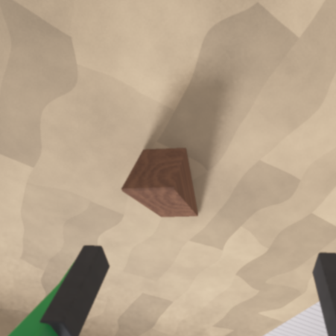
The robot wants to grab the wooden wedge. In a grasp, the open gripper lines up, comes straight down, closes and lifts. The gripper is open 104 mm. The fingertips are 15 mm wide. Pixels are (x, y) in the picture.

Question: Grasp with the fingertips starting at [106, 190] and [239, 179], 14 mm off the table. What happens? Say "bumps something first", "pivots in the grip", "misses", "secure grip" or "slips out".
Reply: secure grip
